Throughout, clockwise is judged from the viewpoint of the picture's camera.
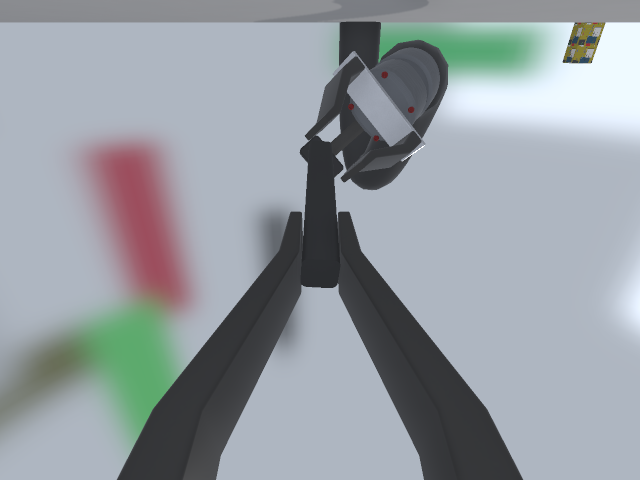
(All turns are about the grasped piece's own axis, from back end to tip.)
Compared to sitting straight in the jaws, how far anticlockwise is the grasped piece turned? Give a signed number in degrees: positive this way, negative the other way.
-5
